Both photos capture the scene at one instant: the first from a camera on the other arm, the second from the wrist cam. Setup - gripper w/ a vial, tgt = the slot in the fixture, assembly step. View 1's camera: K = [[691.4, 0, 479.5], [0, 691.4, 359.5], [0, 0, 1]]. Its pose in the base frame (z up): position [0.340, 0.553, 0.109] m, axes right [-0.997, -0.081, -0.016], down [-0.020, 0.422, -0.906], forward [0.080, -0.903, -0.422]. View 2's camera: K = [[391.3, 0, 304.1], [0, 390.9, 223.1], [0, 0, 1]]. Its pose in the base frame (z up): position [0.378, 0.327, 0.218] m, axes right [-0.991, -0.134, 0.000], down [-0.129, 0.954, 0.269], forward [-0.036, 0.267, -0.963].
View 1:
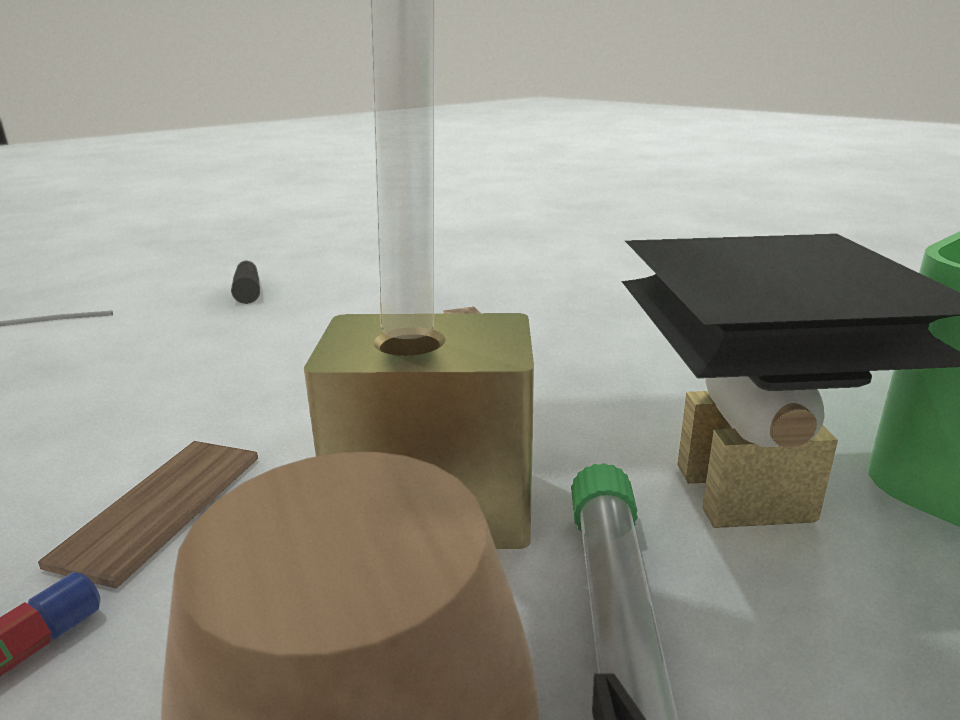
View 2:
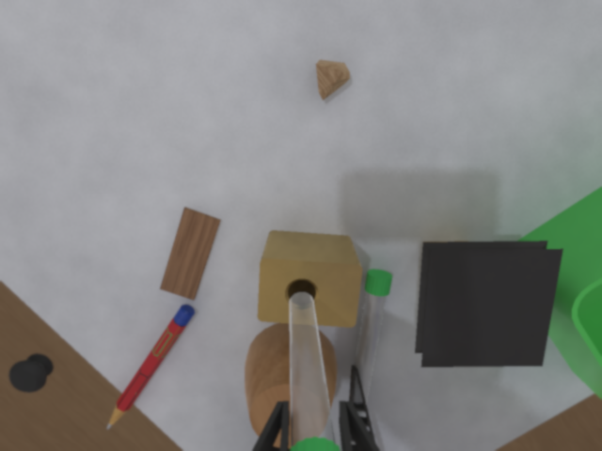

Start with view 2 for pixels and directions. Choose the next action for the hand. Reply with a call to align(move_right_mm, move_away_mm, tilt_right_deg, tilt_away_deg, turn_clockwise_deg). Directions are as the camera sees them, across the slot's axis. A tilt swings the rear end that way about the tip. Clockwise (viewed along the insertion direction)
align(0.1, -2.6, -3, 1, 0)
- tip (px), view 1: [407, 329]
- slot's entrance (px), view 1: [409, 340]
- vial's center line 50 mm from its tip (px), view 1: [403, 88]
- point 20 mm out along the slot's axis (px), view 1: [404, 255]
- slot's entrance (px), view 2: [301, 294]
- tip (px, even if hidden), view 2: [301, 302]
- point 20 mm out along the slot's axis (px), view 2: [301, 314]
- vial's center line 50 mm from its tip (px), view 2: [306, 366]
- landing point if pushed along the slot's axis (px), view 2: [301, 298]
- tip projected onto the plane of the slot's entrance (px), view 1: [408, 345]
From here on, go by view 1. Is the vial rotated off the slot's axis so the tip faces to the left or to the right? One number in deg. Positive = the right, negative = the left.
-3
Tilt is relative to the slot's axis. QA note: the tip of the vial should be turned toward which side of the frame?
Right
